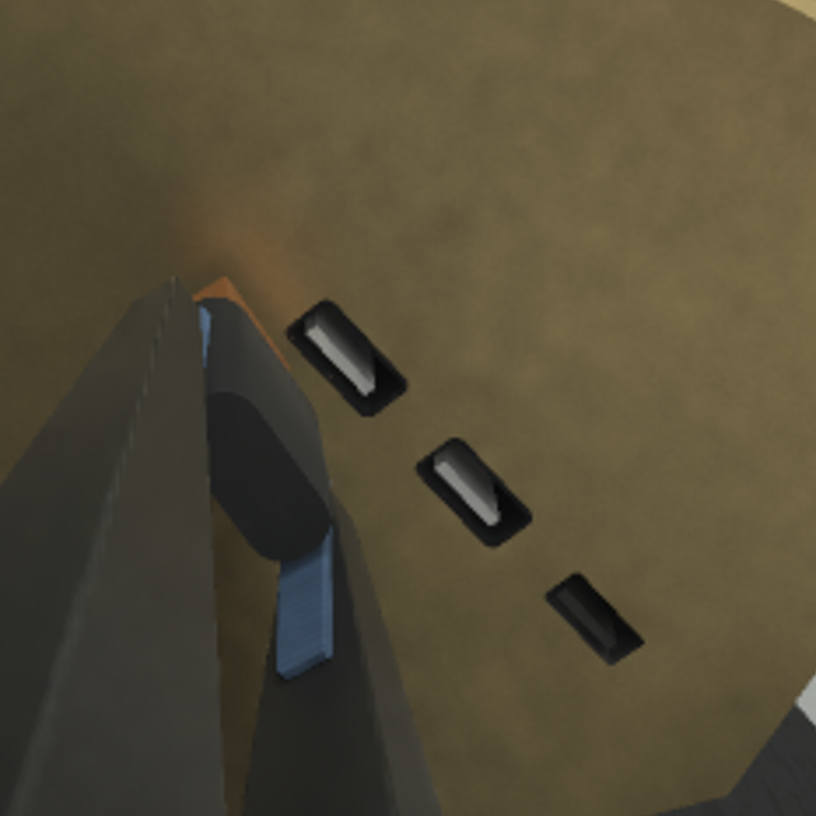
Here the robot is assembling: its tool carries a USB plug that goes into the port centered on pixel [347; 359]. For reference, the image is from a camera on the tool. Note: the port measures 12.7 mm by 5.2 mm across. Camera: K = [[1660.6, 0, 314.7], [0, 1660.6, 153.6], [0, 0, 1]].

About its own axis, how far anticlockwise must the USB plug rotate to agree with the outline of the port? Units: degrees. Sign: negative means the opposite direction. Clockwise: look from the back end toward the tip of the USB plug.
8
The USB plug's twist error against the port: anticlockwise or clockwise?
The twist error is clockwise.
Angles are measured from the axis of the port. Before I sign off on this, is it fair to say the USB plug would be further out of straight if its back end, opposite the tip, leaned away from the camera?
No
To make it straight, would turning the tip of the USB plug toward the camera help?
Yes
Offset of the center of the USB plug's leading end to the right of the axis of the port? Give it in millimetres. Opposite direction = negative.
-11.3
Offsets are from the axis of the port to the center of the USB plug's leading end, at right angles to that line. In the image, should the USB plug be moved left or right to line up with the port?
Right
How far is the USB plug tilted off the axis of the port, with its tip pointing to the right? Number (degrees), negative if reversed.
-4
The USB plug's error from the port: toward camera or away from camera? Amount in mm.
Toward camera, 4.4 mm.
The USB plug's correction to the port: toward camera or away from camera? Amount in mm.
Away from camera, 4.4 mm.
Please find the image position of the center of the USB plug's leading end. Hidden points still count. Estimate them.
(239, 331)
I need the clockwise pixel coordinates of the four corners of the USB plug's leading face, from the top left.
(188, 298), (225, 274), (289, 364), (253, 387)
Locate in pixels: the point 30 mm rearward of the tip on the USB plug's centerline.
(252, 462)
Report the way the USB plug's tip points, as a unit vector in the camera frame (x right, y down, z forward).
[-0.08, -0.27, 0.96]
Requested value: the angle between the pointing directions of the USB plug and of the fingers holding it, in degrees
6°
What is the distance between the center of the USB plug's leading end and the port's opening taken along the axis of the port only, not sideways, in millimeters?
3.0 mm
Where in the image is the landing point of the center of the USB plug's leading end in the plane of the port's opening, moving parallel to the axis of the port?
(240, 319)
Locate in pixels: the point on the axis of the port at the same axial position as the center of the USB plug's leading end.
(347, 372)
